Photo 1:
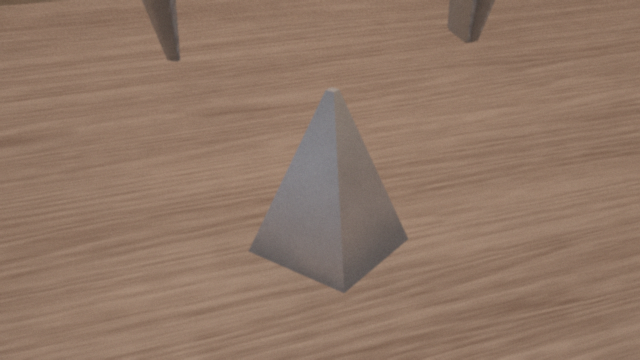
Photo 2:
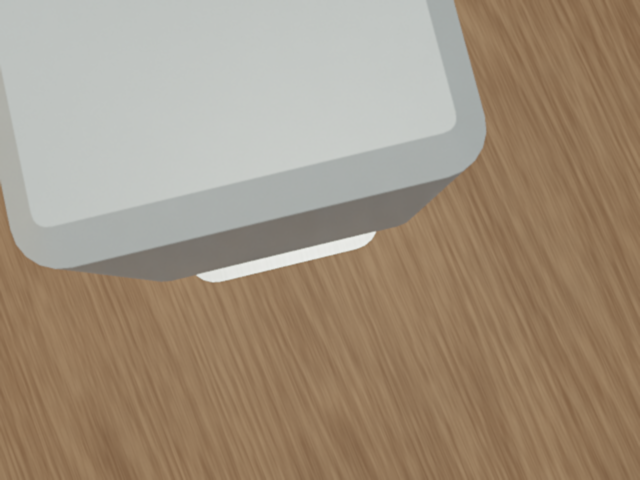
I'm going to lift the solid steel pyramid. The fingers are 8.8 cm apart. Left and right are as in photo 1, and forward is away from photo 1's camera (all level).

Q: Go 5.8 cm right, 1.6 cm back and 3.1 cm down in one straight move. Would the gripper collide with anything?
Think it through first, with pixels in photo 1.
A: Path of the gripper's tip: (323, 44) to (510, 157)
Height above the table: 6.3 cm to 3.3 cm
After 4.6 cm, a finger hits the solid steel pyramid at (307, 127).
Answer: Yes.
